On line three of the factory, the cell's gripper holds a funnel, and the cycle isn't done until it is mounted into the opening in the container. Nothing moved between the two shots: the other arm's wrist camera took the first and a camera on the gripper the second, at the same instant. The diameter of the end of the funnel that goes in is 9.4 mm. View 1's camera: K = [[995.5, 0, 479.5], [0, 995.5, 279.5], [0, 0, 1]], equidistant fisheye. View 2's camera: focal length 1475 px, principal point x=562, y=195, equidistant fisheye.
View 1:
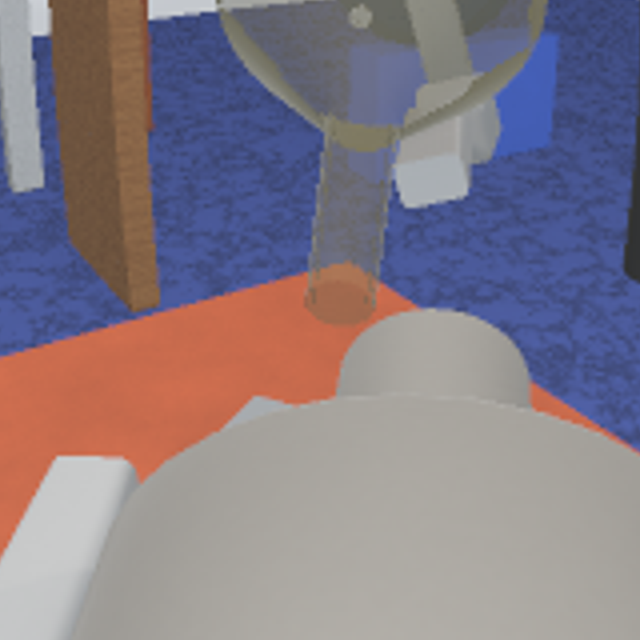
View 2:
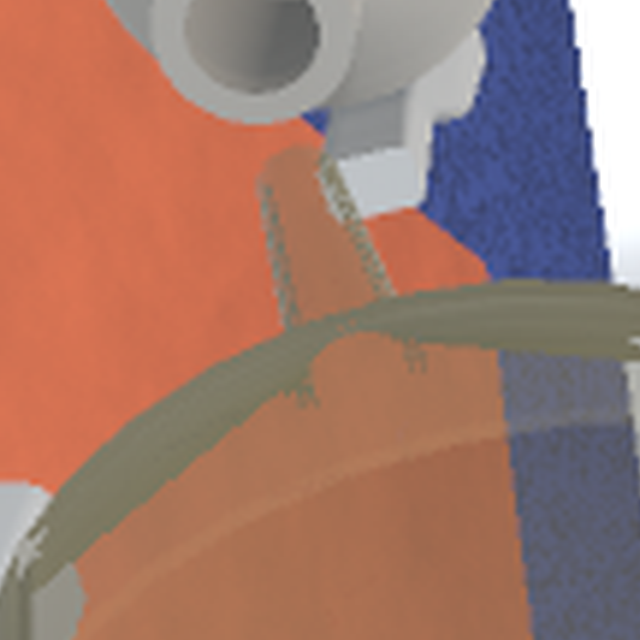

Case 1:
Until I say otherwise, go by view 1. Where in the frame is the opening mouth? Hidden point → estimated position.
x=434, y=387
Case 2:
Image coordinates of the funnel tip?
x=340, y=304
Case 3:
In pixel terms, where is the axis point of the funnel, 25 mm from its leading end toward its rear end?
x=358, y=154
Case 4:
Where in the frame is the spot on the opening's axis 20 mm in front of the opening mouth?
x=440, y=279
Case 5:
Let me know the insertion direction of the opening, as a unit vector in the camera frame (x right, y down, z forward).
[0.00, 0.54, -0.84]
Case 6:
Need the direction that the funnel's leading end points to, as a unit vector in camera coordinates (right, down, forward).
[0.01, 0.74, -0.68]
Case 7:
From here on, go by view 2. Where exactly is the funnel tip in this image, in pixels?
x=299, y=184
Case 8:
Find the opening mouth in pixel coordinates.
x=251, y=32
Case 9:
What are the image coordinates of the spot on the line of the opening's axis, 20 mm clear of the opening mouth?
x=216, y=137
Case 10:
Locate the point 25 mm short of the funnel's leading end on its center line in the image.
x=346, y=333
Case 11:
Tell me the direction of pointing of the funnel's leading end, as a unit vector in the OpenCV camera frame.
[-0.29, -0.45, 0.85]
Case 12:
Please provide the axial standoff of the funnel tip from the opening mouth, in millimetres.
11.1
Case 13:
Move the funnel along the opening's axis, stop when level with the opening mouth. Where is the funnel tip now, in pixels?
x=312, y=124
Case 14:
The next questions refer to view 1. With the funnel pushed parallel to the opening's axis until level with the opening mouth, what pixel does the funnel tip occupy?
x=327, y=367
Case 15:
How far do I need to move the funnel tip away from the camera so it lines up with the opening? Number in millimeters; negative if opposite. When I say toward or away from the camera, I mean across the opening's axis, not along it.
0.8
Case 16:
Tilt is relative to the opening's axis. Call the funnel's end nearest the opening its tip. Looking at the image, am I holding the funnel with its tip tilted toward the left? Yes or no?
No
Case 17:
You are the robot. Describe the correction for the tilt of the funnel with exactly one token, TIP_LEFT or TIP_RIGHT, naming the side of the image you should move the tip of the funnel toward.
TIP_LEFT
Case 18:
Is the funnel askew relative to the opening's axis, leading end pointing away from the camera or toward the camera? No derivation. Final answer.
away
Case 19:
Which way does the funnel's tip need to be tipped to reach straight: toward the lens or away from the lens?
Toward the lens, by 14°.
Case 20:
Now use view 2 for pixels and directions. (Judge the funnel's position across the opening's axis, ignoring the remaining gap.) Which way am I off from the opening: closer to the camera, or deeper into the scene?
Deeper into the scene.
